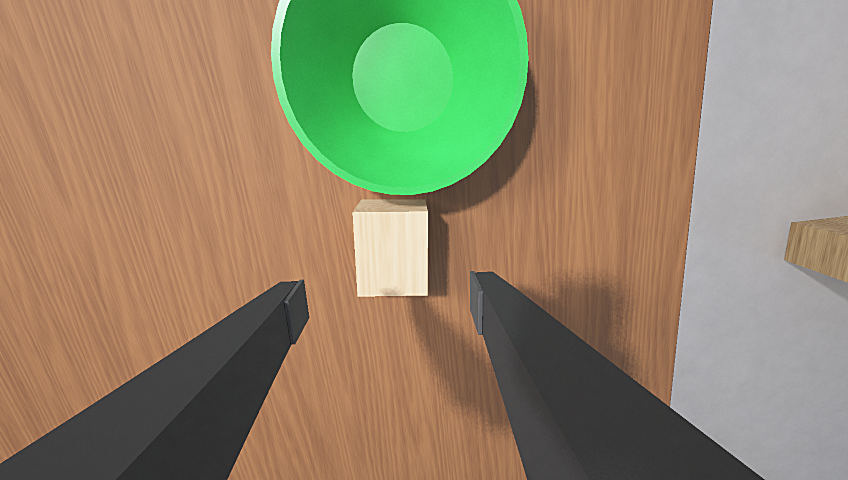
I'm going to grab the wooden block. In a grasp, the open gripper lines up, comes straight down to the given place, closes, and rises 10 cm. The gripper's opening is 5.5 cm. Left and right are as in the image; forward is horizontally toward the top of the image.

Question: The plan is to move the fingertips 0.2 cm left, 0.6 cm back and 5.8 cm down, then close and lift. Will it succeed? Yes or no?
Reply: No
